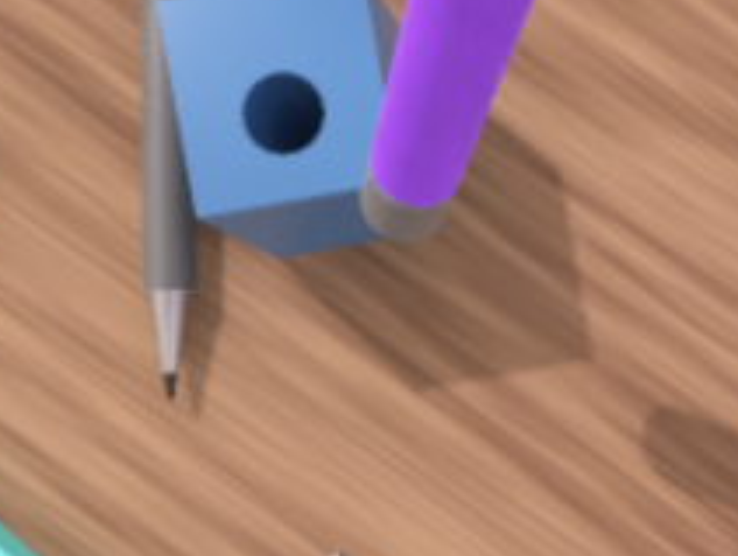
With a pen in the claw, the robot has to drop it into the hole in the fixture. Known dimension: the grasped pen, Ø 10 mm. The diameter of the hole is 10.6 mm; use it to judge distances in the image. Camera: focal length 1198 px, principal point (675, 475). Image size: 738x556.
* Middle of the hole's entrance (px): (283, 113)
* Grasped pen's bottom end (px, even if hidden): (401, 207)
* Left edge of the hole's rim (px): (242, 113)
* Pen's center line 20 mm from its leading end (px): (428, 125)
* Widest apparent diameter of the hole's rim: 83 px
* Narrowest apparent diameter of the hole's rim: 82 px
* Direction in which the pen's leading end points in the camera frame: [-0.35, 0.22, 0.91]
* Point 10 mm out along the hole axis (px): (256, 89)
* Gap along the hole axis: 9.7 mm
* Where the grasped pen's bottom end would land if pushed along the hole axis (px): (419, 223)
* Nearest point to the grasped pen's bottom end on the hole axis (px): (256, 89)
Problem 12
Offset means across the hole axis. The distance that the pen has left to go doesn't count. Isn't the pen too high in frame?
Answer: No
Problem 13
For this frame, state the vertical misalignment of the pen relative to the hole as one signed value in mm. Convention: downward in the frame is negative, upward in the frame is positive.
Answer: -14.1 mm
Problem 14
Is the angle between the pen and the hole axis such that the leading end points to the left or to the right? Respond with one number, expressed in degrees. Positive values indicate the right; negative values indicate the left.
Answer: -20
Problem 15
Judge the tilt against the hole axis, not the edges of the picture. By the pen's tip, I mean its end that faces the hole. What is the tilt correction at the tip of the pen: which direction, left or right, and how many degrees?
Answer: Right, 20°
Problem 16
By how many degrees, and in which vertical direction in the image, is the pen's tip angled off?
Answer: 13° down
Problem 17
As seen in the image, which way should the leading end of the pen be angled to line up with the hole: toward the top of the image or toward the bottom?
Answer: top
